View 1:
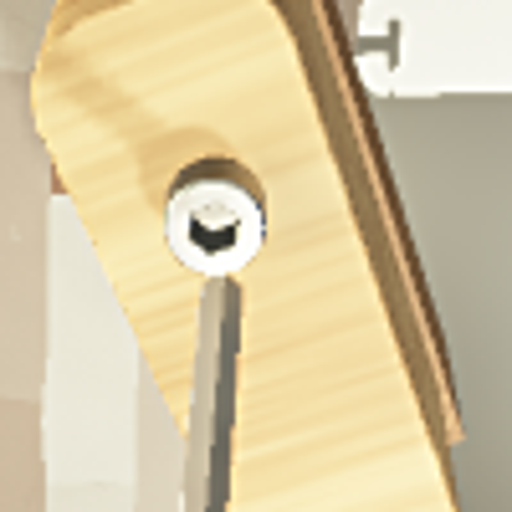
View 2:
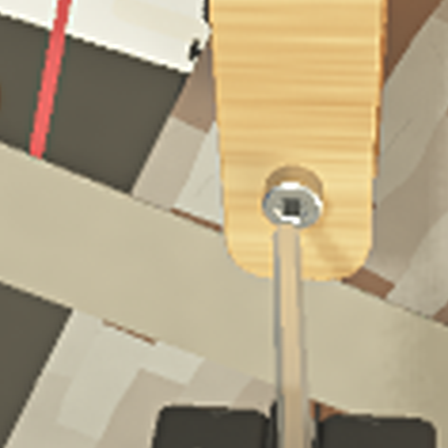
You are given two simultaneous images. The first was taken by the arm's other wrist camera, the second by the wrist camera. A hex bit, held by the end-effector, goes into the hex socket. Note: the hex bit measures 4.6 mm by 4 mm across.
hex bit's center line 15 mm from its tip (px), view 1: (212, 397)
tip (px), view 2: (286, 234)
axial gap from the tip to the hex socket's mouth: 9 mm
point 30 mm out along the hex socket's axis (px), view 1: (206, 385)
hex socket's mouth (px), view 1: (214, 229)
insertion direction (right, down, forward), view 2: [0.09, -0.74, 0.67]
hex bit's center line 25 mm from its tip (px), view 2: (289, 320)
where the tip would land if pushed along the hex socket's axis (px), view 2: (290, 199)
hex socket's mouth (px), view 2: (291, 209)
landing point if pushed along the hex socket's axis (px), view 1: (223, 247)

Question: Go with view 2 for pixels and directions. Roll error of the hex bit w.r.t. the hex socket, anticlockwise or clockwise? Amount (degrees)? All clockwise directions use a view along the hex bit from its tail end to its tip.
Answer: Can't tell exactly from this view: probably between 24.0° clockwise and 3.0° anticlockwise. A closer look or another angle would help.
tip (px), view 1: (221, 290)

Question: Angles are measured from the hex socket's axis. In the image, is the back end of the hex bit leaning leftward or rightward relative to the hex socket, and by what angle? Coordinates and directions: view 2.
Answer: Rightward, 4.8°

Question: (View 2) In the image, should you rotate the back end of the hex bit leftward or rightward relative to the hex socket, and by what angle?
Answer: Leftward, 4.8°
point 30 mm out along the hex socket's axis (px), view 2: (276, 331)

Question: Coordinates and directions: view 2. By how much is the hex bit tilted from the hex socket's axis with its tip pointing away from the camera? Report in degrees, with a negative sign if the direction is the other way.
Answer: 10.5

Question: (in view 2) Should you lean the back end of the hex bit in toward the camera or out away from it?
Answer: away
